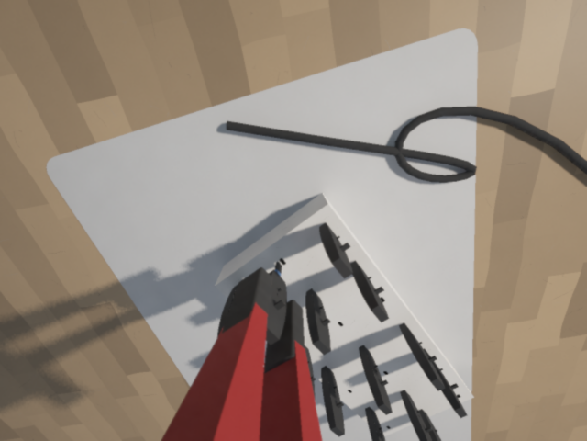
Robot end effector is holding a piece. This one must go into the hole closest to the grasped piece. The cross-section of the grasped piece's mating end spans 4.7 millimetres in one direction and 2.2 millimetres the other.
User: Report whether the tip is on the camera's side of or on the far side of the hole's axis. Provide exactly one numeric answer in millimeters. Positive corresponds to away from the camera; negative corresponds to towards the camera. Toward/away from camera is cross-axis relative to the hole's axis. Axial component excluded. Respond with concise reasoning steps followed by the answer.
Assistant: Tip at [279, 264], hole at [282, 261]
Gap along the axis ≈ 2.6 mm
Pushed straight in, it lands at [279, 262]
Its miss has a component of 0.6 px away from the camera
Scale that way ≈ 1.46 px/mm
Offset = 0.6 / 1.46 = 0.4 mm
Final answer: +0.4
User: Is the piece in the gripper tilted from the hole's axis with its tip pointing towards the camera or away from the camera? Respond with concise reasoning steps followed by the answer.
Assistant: Tip at [279, 264]
50 mm back along its center line: [267, 326]
If it were straight, that would be at [275, 333]
The difference has a component of 6.3 px towards the camera
At about 1.96 px/mm, that's 6.3 / 1.96 = 3.2 mm
Its back end leans asin(3.2 / 50) = 4° that way, so its tip points away from the camera
Final answer: Away
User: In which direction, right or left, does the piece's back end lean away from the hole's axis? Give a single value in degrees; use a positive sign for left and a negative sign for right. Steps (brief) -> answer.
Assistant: Tip at [279, 264]
50 mm back along its center line: [267, 326]
If it were straight, that would be at [275, 333]
The difference has a component of 7.4 px left
At about 2.59 px/mm, that's 7.4 / 2.59 = 2.9 mm
Its back end leans asin(2.9 / 50) = 3° that way, so its tip points right
Final answer: +3
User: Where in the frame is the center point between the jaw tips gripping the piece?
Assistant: [271, 296]
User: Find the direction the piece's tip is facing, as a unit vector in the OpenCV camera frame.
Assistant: [0.03, -0.32, 0.95]
